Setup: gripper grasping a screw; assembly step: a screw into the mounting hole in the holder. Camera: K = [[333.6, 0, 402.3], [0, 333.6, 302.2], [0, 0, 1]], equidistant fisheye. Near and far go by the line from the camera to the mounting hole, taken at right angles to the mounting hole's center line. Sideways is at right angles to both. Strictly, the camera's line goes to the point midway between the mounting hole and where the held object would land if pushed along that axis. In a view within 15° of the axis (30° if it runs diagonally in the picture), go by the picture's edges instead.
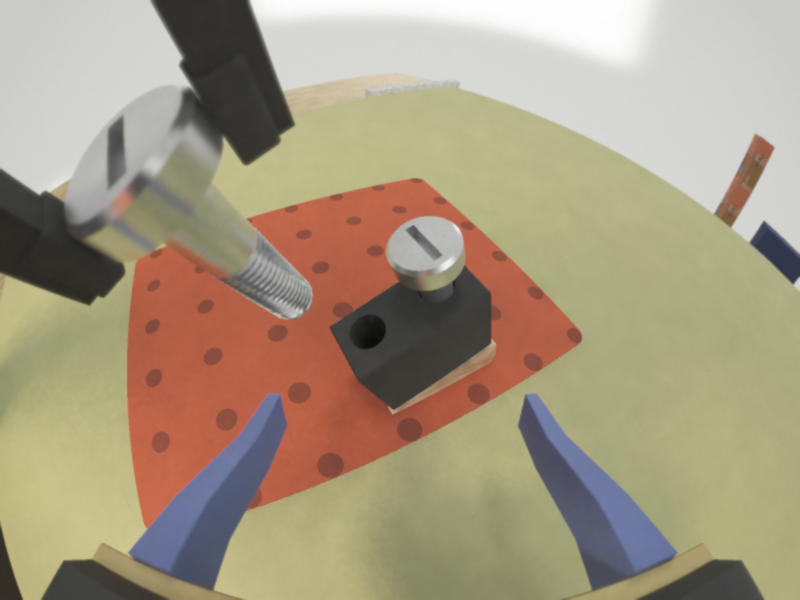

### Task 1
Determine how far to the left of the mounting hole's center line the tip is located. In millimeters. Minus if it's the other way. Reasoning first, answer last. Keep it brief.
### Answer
Tip at (292, 298), mounting hole at (367, 331)
Gap along the axis ≈ 44.5 mm
Pushed straight in, it lands at (342, 349)
Its miss has a component of 30.7 px to the left
Scale that way ≈ 2.22 px/mm
Offset = 30.7 / 2.22 = 13.8 mm
Answer: 13.8
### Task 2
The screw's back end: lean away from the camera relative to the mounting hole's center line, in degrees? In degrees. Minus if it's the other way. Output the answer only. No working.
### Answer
-16
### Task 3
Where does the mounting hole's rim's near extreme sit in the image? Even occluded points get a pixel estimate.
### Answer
(379, 343)
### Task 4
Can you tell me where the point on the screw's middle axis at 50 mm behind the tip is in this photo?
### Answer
(207, 229)
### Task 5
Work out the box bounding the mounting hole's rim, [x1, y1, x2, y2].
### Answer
[349, 314, 385, 349]
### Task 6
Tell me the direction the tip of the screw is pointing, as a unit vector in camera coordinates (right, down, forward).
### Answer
[0.09, 0.29, 0.95]
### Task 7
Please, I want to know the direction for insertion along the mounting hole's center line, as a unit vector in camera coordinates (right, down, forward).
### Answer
[0.24, 0.50, 0.83]
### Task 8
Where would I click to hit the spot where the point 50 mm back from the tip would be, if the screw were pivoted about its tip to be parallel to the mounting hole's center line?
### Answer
(200, 194)
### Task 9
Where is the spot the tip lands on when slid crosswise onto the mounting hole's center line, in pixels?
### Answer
(325, 275)
